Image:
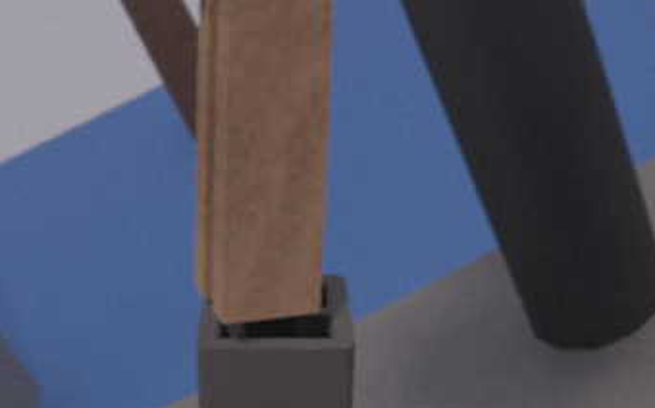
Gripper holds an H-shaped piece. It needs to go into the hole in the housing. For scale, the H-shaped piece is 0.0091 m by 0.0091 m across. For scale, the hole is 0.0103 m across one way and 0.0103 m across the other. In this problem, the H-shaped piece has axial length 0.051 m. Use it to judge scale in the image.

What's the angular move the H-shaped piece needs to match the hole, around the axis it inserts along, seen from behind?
21 degrees clockwise
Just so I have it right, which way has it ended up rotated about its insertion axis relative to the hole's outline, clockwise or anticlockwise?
Anticlockwise
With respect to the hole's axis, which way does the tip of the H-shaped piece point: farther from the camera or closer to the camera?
closer
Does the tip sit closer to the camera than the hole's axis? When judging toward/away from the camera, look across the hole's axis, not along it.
yes
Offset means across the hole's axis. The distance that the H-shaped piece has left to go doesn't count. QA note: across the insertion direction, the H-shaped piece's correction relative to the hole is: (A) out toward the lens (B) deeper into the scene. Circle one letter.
B
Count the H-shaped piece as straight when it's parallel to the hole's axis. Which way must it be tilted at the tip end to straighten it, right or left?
right
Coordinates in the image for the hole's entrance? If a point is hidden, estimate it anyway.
(275, 309)
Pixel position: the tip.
(255, 298)
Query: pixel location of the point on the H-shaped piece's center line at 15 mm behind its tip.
(259, 143)
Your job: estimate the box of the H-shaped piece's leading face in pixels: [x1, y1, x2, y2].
[195, 277, 319, 322]
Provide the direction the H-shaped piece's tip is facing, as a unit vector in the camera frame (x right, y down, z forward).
[-0.03, 1.00, 0.05]
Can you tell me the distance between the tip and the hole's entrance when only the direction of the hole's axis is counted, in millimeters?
3.1
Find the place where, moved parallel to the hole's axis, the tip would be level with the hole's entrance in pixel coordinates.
(255, 326)
